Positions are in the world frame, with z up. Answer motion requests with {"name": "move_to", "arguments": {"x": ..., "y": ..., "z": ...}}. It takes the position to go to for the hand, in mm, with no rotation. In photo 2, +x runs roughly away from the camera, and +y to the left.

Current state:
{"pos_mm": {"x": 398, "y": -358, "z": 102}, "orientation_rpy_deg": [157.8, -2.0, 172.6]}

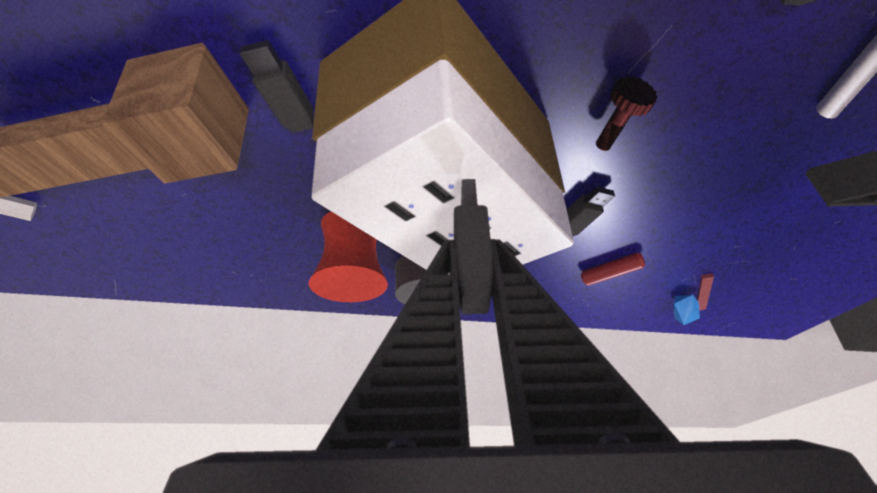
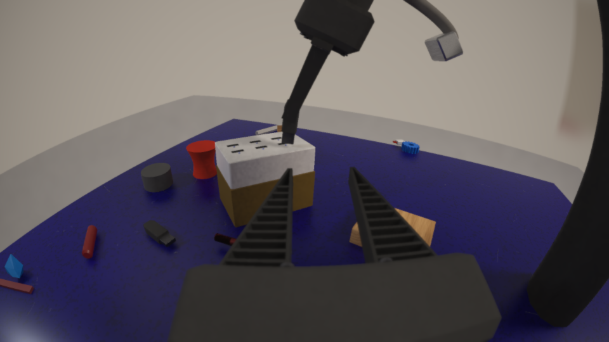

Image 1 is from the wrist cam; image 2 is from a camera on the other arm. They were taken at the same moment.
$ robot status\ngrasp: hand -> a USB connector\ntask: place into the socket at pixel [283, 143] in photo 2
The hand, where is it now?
{"x": 398, "y": -358, "z": 102}
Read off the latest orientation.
[157.8, -2.0, 172.6]
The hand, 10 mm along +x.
{"name": "move_to", "arguments": {"x": 408, "y": -358, "z": 102}}
